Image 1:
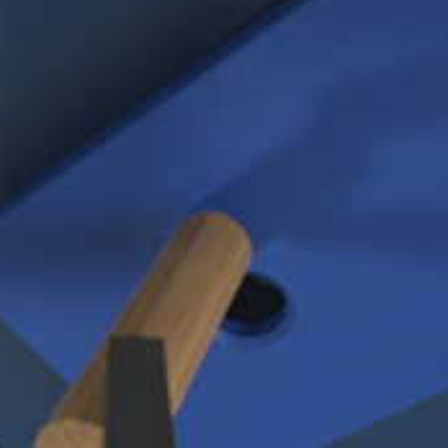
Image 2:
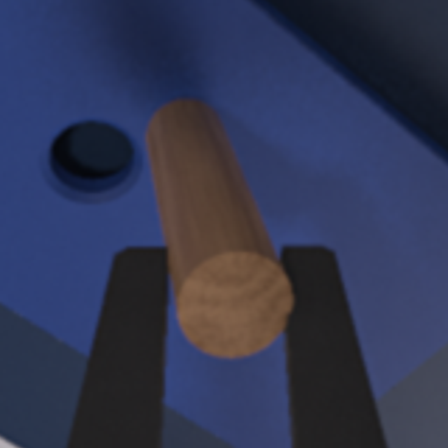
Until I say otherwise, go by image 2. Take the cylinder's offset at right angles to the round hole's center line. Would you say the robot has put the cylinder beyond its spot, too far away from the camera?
No
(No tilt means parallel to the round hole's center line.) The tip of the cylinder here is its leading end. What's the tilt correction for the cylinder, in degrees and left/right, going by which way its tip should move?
4° right
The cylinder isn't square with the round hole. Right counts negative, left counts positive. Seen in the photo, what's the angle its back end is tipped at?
-4°
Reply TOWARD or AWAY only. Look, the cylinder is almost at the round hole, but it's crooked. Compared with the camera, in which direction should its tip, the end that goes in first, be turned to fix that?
TOWARD
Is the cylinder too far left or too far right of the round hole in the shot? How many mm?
Right, 12.0 mm
